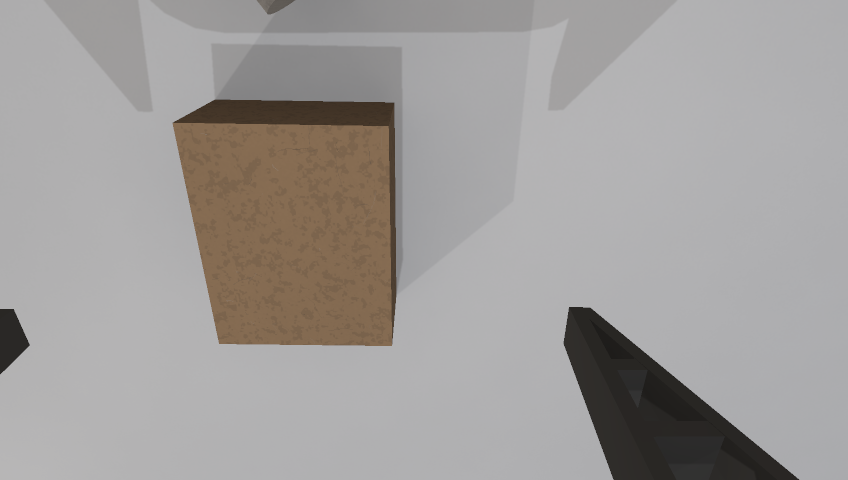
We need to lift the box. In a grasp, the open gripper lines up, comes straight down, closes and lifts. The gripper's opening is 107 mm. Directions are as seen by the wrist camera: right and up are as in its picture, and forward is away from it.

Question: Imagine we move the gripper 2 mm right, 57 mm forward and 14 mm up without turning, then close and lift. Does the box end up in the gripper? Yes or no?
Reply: Yes

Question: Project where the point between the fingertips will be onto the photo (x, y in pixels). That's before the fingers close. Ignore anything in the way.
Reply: (346, 248)

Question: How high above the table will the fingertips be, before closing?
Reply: 4 mm

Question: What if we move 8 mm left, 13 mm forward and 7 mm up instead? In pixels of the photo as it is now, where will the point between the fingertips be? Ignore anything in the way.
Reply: (274, 284)

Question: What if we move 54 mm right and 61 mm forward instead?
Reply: (512, 293)

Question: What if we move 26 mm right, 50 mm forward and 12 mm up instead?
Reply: (426, 258)

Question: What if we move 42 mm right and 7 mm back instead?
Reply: (515, 333)
